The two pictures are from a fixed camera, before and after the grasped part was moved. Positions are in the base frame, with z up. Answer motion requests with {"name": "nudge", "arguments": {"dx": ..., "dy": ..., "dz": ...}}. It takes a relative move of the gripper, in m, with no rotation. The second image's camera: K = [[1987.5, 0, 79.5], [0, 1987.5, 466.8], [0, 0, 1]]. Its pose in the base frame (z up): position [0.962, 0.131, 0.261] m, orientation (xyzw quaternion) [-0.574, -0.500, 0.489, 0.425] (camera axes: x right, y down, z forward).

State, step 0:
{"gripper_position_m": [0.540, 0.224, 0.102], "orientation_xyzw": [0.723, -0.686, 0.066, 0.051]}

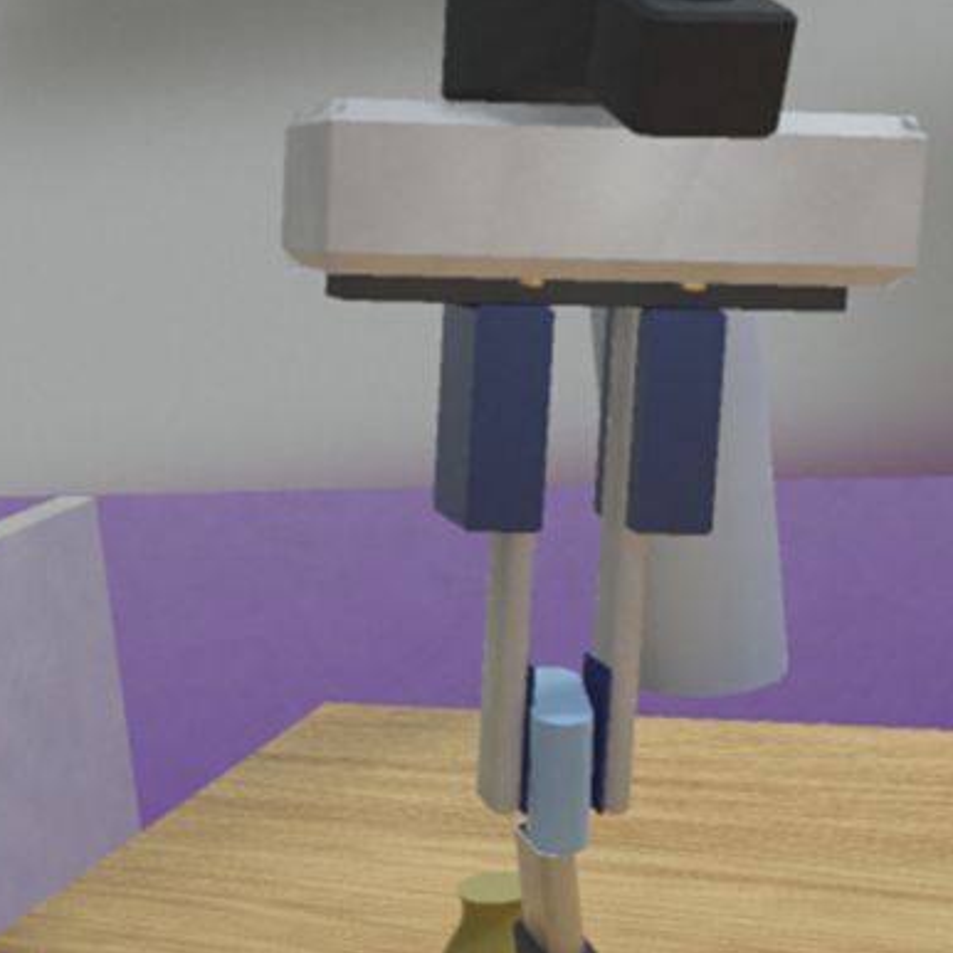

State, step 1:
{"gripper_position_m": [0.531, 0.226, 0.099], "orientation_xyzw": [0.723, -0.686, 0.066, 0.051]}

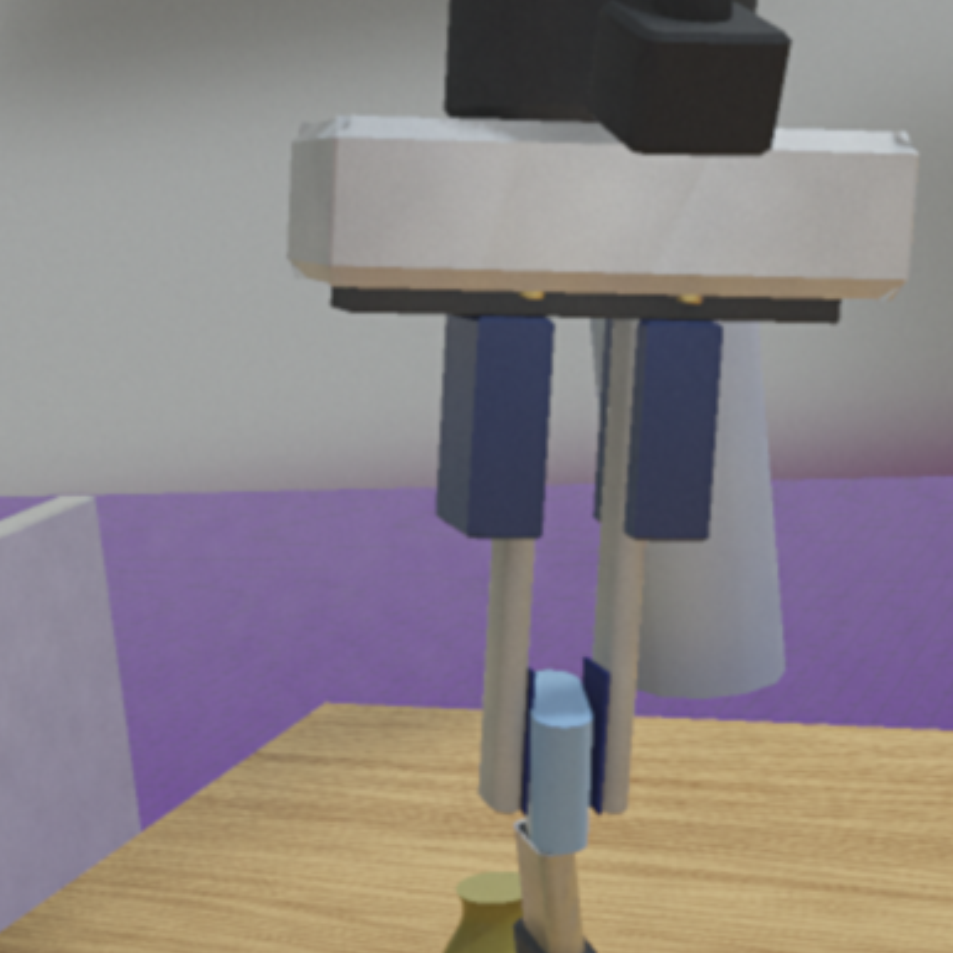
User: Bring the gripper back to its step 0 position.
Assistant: {"name": "nudge", "arguments": {"dx": 0.009, "dy": -0.002, "dz": 0.003}}
